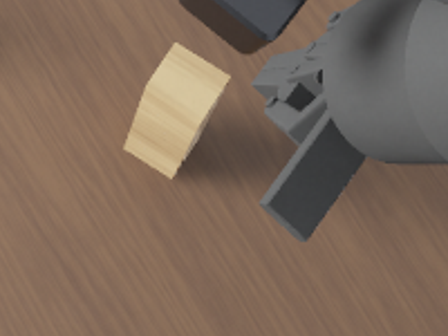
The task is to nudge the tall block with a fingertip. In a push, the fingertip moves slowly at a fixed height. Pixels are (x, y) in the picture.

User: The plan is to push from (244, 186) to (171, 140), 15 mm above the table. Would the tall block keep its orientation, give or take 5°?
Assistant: Yes.
